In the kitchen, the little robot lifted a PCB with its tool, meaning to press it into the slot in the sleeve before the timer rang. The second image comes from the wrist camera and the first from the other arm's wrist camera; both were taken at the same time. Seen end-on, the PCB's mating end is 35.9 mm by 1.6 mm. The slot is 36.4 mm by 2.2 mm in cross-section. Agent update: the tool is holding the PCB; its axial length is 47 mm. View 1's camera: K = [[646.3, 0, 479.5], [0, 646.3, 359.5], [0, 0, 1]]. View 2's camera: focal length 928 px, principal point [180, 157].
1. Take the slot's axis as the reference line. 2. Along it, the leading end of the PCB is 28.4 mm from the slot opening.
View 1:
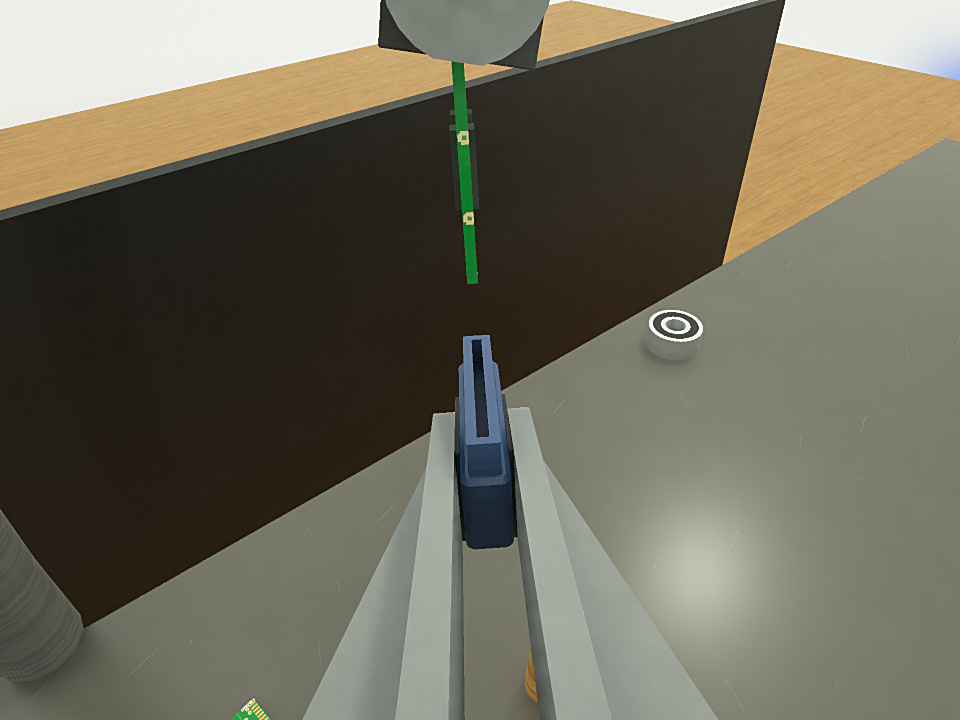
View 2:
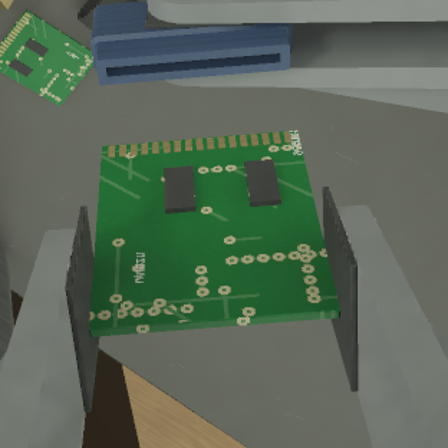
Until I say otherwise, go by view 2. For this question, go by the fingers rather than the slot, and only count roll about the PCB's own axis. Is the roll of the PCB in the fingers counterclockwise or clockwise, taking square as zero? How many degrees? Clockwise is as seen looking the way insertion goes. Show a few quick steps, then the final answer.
Across its leading end, its midline runs from [102, 149] to [297, 133]
Square in the fingers, that would run from [102, 149] to [297, 133]
So it's rolled about 0°
So: 0°
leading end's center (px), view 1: [469, 244]
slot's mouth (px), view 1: [479, 382]
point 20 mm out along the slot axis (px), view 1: [472, 288]
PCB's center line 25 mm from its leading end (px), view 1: [459, 92]
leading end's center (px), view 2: [199, 141]
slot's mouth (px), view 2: [193, 65]
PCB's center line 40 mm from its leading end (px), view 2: [212, 292]
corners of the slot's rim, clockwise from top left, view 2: [105, 67], [280, 53], [280, 62], [107, 76]
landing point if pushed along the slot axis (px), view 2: [193, 65]
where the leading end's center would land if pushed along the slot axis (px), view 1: [479, 382]

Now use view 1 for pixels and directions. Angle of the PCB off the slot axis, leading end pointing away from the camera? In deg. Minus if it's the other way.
0
